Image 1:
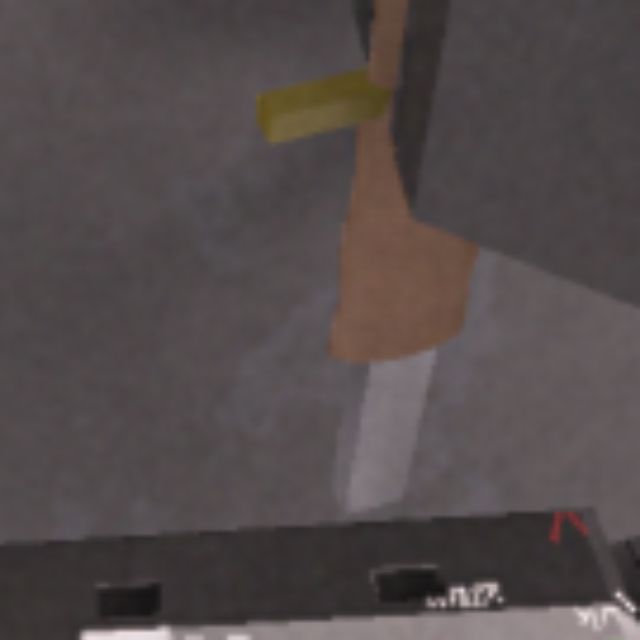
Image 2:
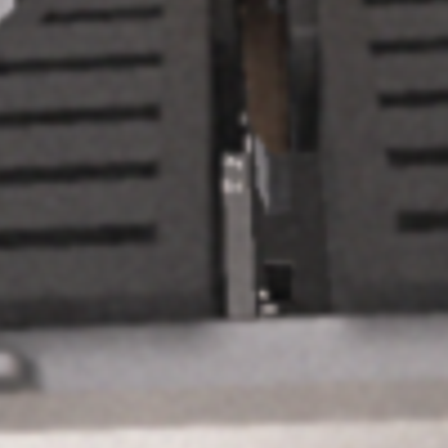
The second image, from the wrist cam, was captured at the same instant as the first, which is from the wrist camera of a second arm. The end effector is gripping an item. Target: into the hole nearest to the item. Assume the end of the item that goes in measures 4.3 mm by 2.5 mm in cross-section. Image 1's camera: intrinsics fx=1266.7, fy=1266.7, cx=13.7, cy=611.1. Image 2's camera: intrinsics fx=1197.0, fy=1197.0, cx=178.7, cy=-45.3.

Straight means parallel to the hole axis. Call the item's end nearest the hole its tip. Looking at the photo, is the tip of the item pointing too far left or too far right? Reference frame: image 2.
It's pointing too far right.
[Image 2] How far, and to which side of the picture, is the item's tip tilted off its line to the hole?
3° to the right
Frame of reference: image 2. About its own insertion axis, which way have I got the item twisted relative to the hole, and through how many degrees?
Counterclockwise, through 15 degrees.
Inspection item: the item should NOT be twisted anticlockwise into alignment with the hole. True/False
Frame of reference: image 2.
True
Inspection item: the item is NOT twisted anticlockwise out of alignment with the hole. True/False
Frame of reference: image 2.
False
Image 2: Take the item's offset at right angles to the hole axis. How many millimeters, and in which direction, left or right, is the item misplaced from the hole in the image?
1.0 mm, left
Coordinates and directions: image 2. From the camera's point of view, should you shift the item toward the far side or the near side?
The near side
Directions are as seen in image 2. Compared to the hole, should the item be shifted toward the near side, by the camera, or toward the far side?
Toward the near side, 4.5 mm.
